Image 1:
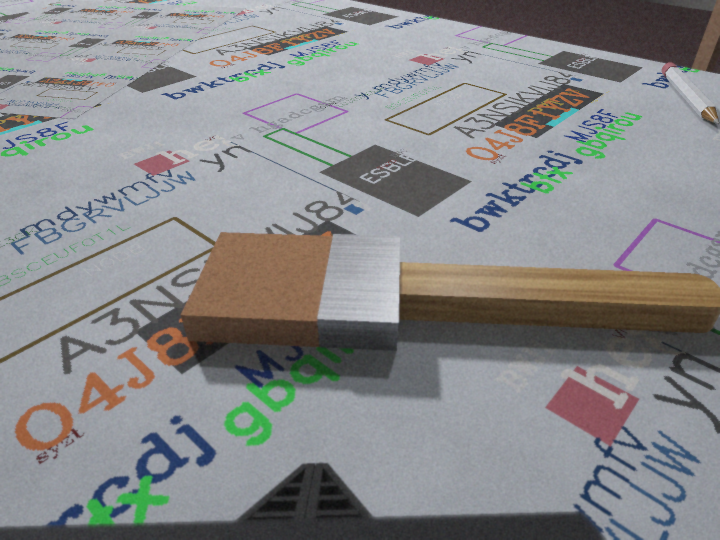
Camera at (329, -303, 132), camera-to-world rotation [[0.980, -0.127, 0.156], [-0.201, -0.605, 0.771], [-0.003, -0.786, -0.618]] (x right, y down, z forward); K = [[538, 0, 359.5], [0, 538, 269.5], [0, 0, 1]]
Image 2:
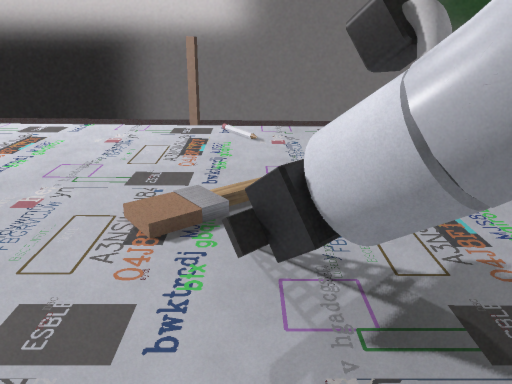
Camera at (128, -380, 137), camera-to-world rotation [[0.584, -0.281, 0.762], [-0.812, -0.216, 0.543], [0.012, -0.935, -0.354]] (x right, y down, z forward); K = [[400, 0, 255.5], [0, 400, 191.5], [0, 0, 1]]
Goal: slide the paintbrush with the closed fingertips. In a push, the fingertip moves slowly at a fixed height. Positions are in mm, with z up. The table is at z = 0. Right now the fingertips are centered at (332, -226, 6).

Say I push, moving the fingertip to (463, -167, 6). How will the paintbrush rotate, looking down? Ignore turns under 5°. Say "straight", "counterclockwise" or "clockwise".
counterclockwise

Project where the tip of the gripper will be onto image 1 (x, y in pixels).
(637, 270)

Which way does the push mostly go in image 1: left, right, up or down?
right

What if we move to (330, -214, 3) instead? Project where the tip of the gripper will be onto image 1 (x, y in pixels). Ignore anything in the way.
(300, 441)

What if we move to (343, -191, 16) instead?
(333, 341)
